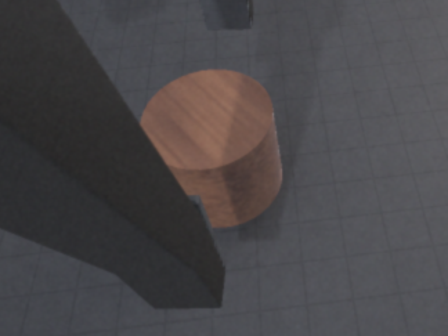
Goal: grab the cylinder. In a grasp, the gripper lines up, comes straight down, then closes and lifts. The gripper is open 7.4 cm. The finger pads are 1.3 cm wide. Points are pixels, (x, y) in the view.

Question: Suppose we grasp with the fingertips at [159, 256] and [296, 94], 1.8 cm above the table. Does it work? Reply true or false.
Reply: true
